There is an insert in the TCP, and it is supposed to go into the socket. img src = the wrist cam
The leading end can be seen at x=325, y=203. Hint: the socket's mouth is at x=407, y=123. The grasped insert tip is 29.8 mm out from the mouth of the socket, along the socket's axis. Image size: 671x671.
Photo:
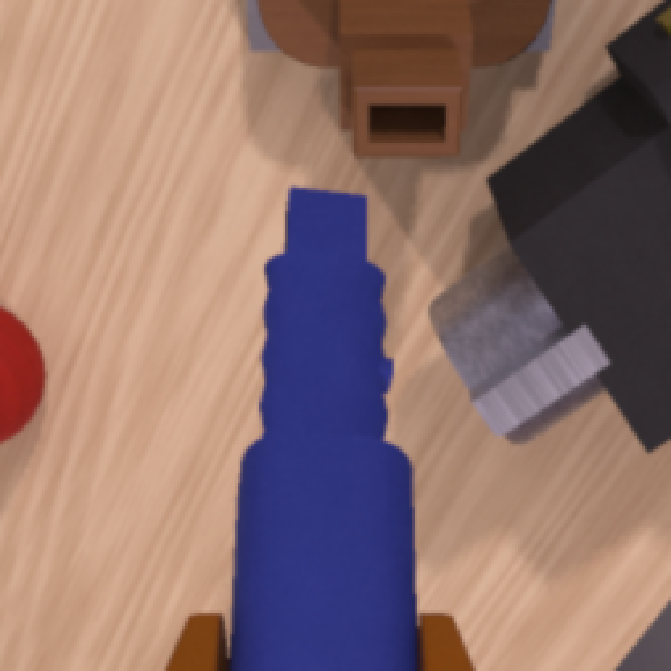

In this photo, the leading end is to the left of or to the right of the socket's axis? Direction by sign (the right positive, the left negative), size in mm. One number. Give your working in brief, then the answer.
Leading end at x=325, y=203, socket at x=407, y=123
Gap along the axis ≈ 29.8 mm
Pushed straight in, it lands at x=327, y=93
Its miss has a component of 78.7 px to the left
Scale that way ≈ 7.31 px/mm
Offset = 78.7 / 7.31 = 10.8 mm
=> -10.8
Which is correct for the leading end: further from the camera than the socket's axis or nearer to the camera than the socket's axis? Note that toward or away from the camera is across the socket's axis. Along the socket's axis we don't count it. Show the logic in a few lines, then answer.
Leading end at x=325, y=203, socket at x=407, y=123
Gap along the axis ≈ 29.8 mm
Pushed straight in, it lands at x=327, y=93
Its miss has a component of 34.1 px nearer to the camera
Scale that way ≈ 7.42 px/mm
Offset = 34.1 / 7.42 = 4.6 mm
=> Nearer
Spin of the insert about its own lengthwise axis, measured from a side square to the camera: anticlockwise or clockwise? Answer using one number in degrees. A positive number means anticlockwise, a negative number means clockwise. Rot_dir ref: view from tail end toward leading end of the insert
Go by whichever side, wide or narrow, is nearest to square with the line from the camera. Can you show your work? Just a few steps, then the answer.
Across its leading end, its midline runs from x=289, y=199 to x=362, y=208
Square to the camera, that would run from x=288, y=203 to x=362, y=204
So it's rolled about 7° clockwise
=> -7
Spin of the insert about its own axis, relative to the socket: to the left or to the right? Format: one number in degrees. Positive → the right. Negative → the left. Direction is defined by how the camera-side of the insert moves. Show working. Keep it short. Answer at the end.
Across its leading end, its midline runs from x=289, y=199 to x=362, y=208
Matched to the socket, that would run from x=289, y=203 to x=362, y=203
So it's rolled about 9° to the right
=> 9
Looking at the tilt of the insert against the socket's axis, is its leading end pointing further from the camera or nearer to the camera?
Nearer
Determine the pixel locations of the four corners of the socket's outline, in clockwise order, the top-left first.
x=368, y=104, x=447, y=104, x=444, y=143, x=368, y=143
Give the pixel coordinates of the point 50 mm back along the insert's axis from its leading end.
x=322, y=548
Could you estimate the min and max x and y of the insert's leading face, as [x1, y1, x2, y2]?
[287, 186, 364, 220]
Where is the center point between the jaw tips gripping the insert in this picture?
x=321, y=643
